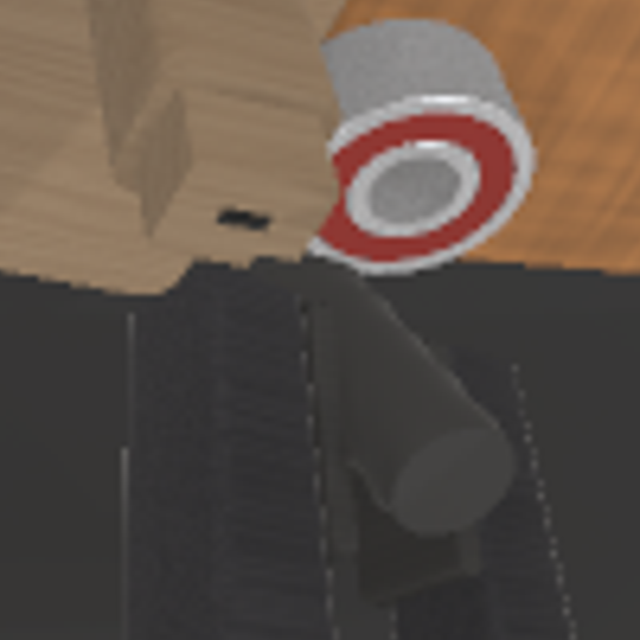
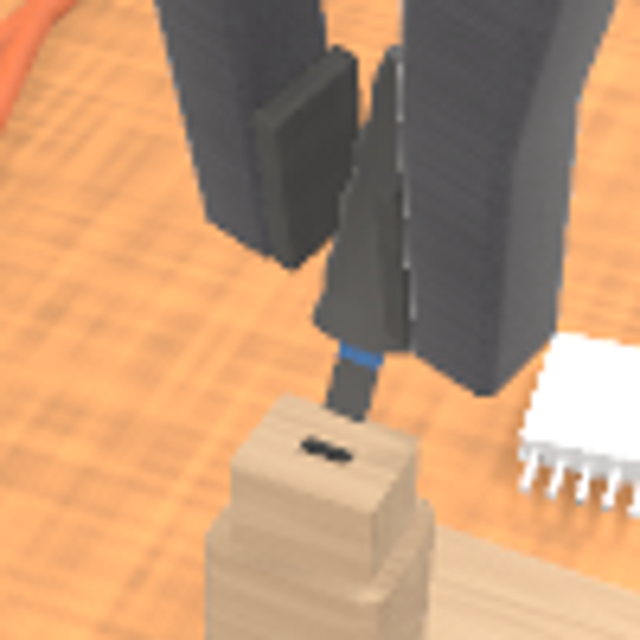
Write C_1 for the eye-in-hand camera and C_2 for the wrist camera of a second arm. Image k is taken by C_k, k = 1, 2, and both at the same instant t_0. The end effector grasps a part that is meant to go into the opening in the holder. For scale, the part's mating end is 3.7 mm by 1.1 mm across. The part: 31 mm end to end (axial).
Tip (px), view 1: [271, 262]
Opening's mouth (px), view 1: [244, 219]
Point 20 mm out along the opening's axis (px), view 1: [293, 412]
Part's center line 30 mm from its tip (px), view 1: [444, 470]
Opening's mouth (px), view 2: [326, 451]
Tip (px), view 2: [344, 414]
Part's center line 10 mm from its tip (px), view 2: [373, 307]
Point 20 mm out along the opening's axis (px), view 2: [336, 266]
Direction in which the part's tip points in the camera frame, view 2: [-0.28, 0.90, 0.35]
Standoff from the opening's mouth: 4.6 mm
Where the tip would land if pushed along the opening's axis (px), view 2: [342, 455]
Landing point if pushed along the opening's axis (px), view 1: [260, 221]
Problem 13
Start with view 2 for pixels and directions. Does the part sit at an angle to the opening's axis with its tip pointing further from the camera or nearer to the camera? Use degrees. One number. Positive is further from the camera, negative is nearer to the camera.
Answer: -18
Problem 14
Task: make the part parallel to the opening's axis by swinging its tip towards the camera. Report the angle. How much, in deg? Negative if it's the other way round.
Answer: -18
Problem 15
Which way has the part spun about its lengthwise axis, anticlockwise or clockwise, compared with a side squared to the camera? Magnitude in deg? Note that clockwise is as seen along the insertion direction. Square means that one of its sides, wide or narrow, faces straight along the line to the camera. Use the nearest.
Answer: Can't tell exactly from this view: somewhere between 41 degrees clockwise and 11 degrees anticlockwise. A closer look or another angle would help.
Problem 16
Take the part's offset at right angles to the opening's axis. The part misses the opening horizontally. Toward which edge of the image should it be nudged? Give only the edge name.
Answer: left
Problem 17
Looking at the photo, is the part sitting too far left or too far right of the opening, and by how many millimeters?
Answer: Too far right, 1.3 mm
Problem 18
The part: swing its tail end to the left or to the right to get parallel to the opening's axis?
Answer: Left
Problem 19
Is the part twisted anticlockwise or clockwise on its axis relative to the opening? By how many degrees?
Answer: Can't tell exactly from this view: somewhere between 7 degrees clockwise and 42 degrees anticlockwise. A closer look or another angle would help.
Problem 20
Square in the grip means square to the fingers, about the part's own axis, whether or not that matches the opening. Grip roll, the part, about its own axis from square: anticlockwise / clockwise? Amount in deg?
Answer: Unclear from this view: probably between 8 degrees clockwise and 41 degrees anticlockwise. I'd look again from closer, or from another side.
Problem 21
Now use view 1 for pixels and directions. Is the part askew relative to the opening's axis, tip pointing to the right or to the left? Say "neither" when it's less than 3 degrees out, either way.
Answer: Left
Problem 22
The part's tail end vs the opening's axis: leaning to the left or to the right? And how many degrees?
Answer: Right, 14 degrees
